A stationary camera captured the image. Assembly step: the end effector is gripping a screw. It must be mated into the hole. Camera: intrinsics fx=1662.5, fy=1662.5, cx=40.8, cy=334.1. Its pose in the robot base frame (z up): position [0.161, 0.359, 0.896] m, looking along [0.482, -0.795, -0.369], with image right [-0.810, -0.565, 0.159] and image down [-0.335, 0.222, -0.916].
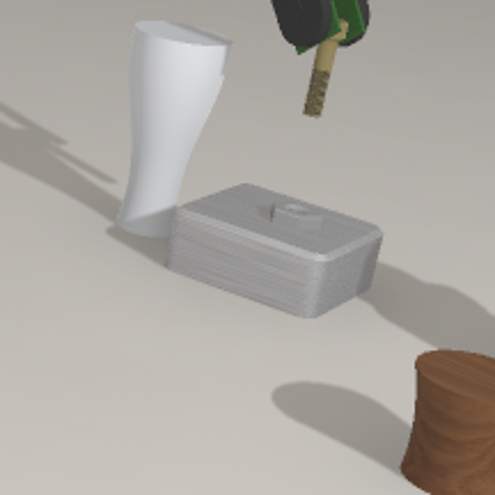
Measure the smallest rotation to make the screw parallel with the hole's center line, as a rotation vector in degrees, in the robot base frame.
[0, 0, 0]

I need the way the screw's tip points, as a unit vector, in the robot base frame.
[0.00, 0.00, -1.00]

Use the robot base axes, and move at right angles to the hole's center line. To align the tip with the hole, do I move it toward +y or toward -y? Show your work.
Move to the right ≈ 2.2 mm, along [-0.92, -0.39, 0.00]
Move away from the viewer ≈ -5.4 mm, along [0.39, -0.92, 0.00]
y: 2.2 × -0.39 + -5.4 × -0.92 = 4.1 mm
Answer: +y

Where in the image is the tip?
[311, 114]

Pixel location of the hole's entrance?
[297, 208]

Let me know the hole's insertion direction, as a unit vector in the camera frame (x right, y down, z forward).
[-0.16, 0.92, 0.37]

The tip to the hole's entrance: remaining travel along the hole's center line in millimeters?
28.4 mm

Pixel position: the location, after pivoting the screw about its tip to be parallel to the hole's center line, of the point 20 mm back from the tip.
[326, 50]

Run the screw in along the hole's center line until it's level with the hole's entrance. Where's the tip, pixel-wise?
[291, 202]
